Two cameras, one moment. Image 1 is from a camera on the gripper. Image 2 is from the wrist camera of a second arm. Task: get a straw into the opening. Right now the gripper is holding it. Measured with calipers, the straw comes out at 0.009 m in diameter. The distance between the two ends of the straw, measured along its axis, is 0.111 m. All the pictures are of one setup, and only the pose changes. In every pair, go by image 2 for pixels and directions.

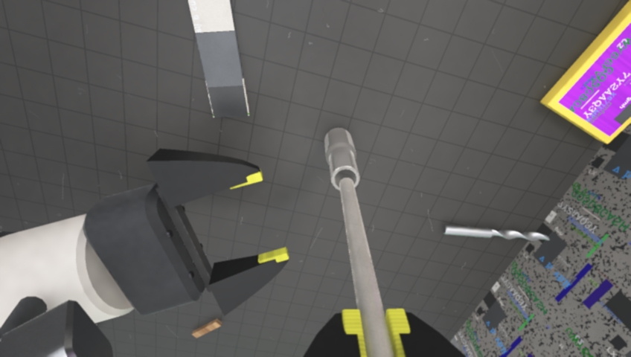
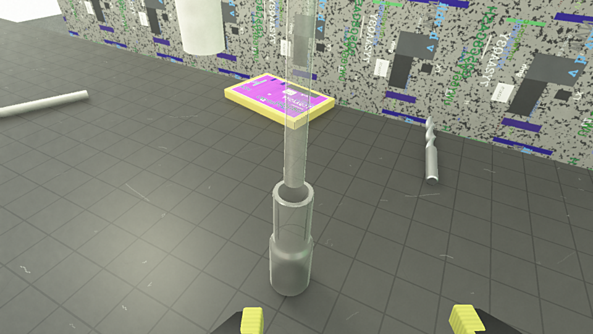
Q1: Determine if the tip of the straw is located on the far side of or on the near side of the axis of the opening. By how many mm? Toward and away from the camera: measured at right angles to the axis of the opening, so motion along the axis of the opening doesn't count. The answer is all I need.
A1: 0.0 mm
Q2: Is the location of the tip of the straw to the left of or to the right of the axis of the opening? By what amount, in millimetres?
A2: 0.0 mm
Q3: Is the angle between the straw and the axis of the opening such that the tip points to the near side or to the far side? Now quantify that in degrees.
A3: 0°
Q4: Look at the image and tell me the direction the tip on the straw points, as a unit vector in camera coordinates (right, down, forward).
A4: [-0.04, 0.78, 0.62]

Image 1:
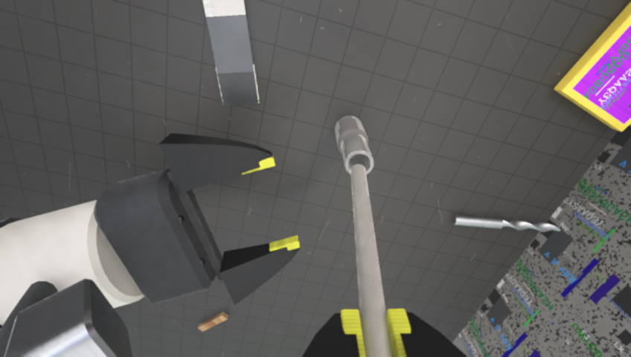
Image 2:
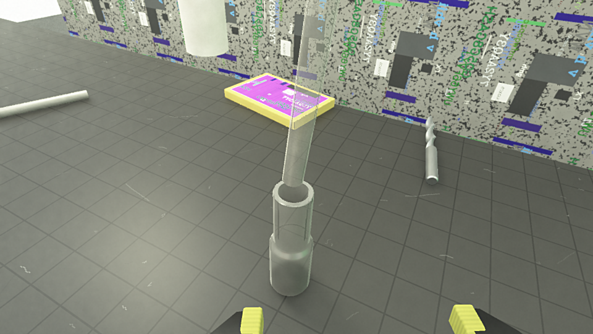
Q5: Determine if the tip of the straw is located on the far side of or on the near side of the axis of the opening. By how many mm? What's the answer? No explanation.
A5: 2.0 mm to the near side
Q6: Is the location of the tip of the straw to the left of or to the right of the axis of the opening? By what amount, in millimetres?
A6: 0.6 mm left
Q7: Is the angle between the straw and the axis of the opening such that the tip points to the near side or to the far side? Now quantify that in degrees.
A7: 5° to the far side
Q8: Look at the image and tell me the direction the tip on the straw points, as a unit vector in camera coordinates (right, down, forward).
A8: [-0.13, 0.72, 0.68]

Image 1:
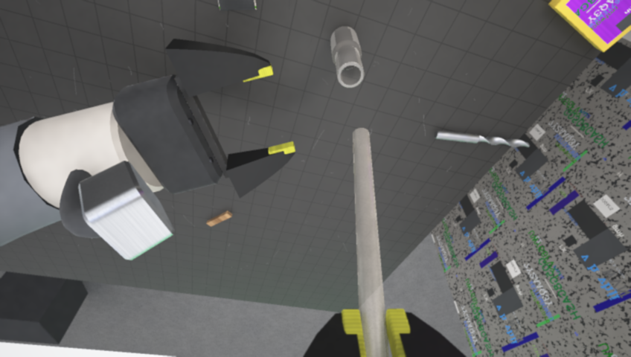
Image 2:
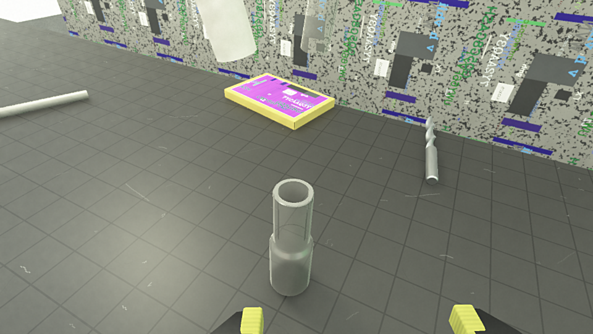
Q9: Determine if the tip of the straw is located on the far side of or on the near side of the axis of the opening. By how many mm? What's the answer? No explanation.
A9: 0.0 mm
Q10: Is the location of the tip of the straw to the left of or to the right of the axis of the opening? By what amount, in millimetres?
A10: 4.6 mm right
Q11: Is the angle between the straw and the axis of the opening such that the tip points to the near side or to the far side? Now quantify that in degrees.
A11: 4° to the far side
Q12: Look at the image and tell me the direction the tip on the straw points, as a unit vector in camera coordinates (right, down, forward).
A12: [-0.14, 0.73, 0.67]

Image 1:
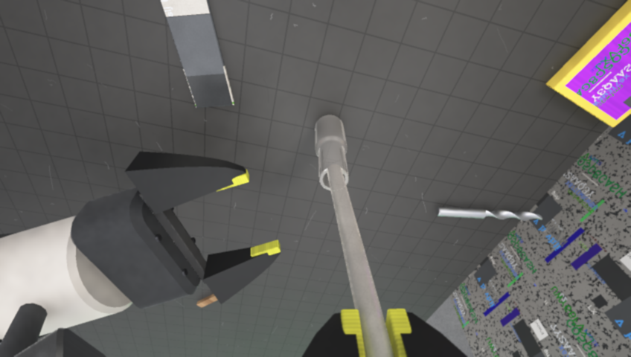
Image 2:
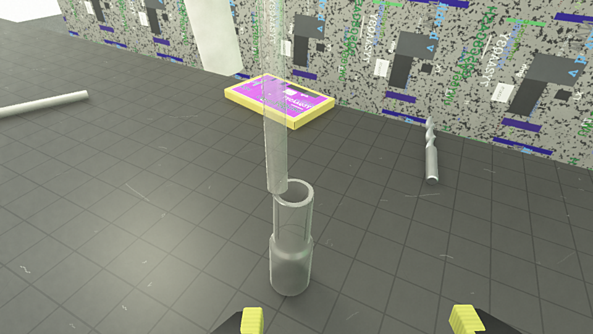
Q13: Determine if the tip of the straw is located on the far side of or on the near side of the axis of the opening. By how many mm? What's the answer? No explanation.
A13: 1.6 mm to the far side
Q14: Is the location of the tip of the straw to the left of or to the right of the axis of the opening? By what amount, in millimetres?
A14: 7.2 mm left
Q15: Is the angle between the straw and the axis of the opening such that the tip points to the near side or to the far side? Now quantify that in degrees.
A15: 5° to the near side
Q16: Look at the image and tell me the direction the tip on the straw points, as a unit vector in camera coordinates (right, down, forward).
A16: [0.00, 0.83, 0.55]

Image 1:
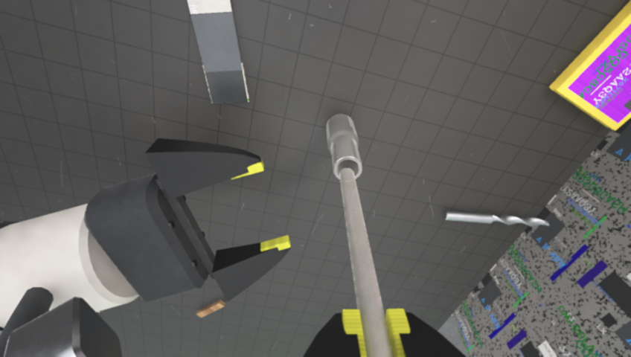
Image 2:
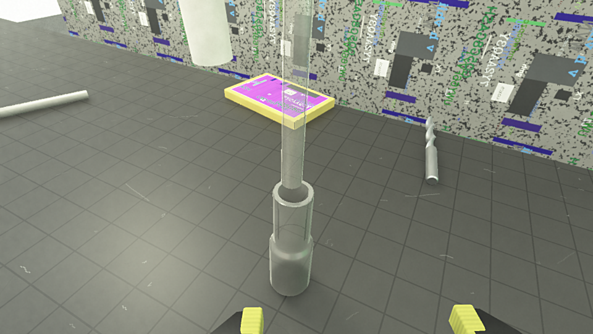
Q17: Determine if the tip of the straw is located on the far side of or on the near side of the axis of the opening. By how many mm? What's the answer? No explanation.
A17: 1.3 mm to the near side
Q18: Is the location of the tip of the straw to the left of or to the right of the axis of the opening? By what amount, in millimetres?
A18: 1.0 mm left
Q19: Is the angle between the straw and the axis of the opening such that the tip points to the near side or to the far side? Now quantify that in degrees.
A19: 0°
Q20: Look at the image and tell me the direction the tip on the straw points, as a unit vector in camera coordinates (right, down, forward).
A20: [-0.04, 0.79, 0.62]

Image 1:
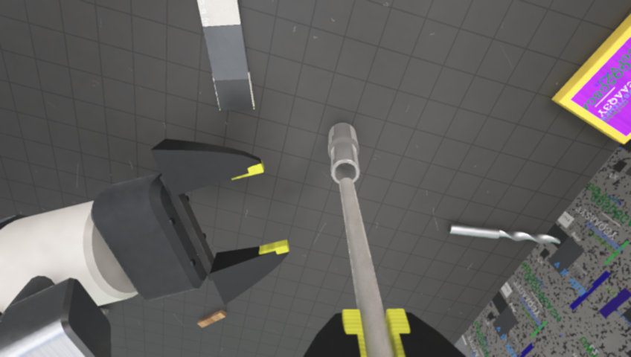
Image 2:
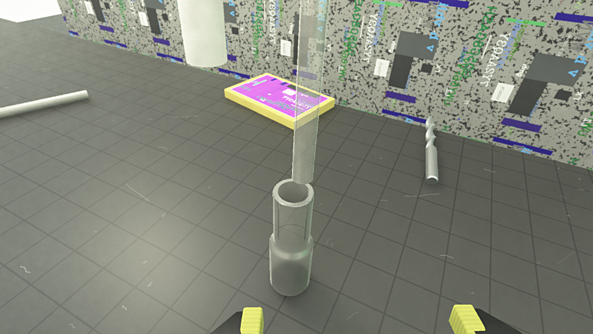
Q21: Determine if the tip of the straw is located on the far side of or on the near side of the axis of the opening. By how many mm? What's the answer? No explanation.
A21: 0.1 mm to the near side
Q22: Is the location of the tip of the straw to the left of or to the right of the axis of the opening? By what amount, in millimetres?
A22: 3.5 mm right
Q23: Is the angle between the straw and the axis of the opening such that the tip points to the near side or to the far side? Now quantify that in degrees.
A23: 3° to the near side
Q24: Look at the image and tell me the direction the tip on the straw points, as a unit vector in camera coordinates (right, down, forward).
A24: [-0.05, 0.82, 0.58]
